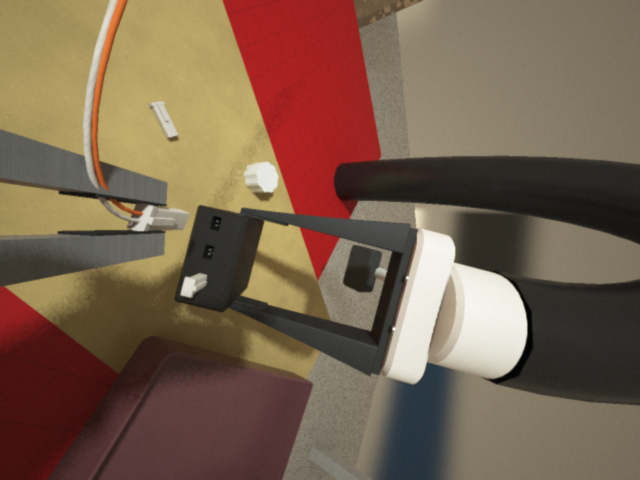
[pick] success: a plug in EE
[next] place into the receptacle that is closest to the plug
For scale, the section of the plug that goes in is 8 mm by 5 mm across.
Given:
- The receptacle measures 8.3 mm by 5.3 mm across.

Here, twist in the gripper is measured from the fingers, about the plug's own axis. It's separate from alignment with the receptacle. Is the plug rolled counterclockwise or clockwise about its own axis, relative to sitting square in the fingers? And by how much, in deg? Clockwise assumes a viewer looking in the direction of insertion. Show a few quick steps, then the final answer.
Across its leading end, its midline runs from x=178, y=228 to x=184, y=211
Square in the fingers, that would run from x=181, y=228 to x=181, y=210
So it's rolled about 19° clockwise
So: 19 degrees clockwise
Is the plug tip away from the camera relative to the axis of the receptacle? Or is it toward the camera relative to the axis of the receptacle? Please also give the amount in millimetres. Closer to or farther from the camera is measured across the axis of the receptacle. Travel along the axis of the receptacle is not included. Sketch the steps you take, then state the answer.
Leading end at x=181, y=219, receptacle at x=215, y=223
Gap along the axis ≈ 33.7 mm
Pushed straight in, it lands at x=213, y=221
Its miss has a component of 2.4 px away from the camera
Scale that way ≈ 1.75 px/mm
Offset = 2.4 / 1.75 = 1.4 mm
So: 1.4 mm away
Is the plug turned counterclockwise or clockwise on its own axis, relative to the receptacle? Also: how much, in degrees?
8 degrees clockwise
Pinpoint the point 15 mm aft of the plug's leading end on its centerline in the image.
x=158, y=218
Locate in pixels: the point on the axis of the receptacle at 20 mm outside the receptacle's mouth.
x=199, y=222
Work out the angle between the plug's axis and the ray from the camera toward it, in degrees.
28
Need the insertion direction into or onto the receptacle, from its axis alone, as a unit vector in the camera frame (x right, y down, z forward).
[-0.04, -0.02, 1.00]
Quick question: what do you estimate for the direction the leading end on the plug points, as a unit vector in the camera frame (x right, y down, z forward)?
[-0.04, -0.02, 1.00]
